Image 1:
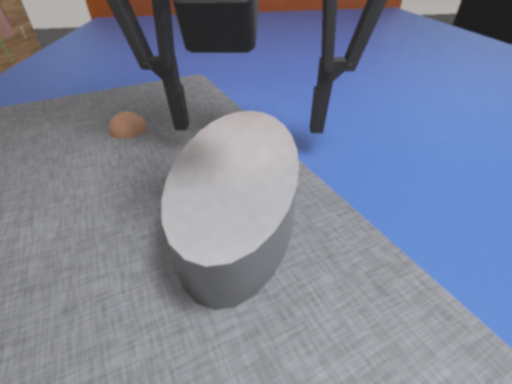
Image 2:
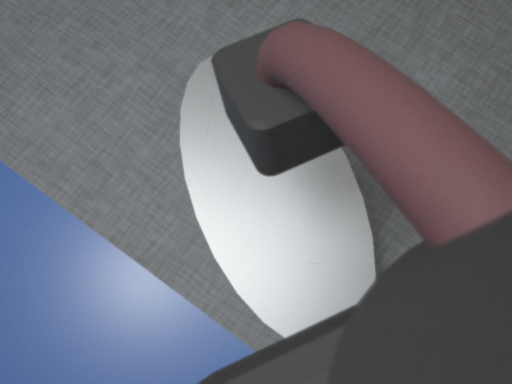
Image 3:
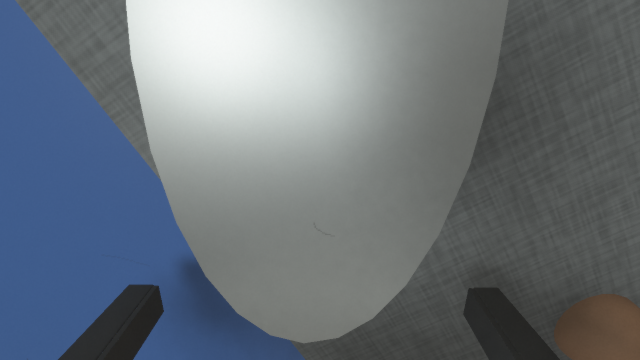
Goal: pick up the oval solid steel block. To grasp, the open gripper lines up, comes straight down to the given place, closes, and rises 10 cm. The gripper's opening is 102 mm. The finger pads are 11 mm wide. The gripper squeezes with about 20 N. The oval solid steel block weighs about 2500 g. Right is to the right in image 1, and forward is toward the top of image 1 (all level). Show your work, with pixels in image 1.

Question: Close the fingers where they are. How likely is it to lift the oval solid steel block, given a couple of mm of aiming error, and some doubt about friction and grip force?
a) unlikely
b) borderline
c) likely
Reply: Open fingertips: [188, 127] and [309, 130]
Their height above the table: 21 mm
Way in: clear.
The fingers overlap it by 14 mm from their tips.
They meet a corner or a slope.
That's too steep for friction to hold.
Answer: a
